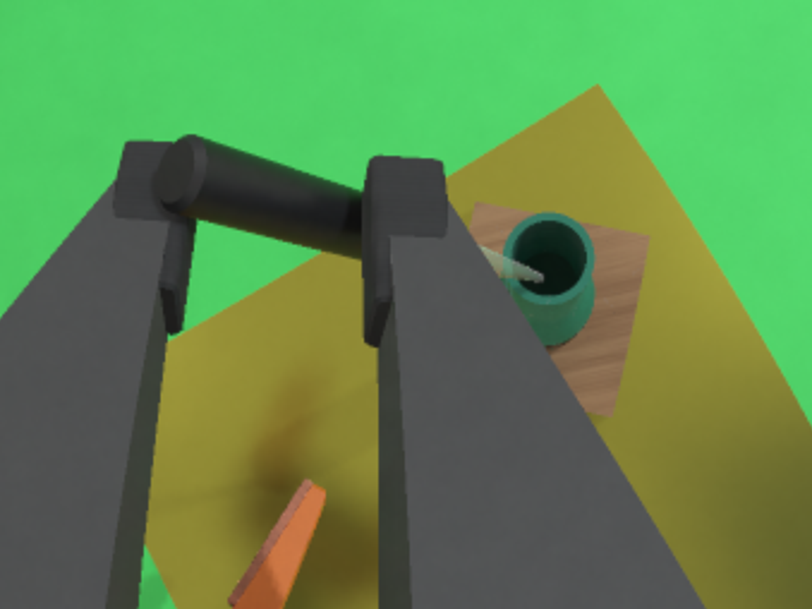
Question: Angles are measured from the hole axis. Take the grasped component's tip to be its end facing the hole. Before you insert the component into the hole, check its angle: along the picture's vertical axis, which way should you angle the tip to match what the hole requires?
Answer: Up

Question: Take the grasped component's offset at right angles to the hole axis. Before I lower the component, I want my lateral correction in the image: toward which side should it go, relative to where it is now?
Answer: The right.

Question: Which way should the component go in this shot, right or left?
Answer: It should go right.

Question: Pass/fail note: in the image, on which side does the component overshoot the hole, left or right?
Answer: Left

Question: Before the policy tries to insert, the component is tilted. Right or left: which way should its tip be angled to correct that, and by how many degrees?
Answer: Left, 29.2 degrees

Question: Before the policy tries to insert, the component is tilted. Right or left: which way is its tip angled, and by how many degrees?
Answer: Right, 29.2 degrees

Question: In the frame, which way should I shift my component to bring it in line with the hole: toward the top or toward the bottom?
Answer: top

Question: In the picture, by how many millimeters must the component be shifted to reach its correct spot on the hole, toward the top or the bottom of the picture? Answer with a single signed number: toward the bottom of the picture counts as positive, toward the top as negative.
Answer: -4 mm

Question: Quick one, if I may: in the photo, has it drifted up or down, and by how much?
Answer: Down, 4 mm
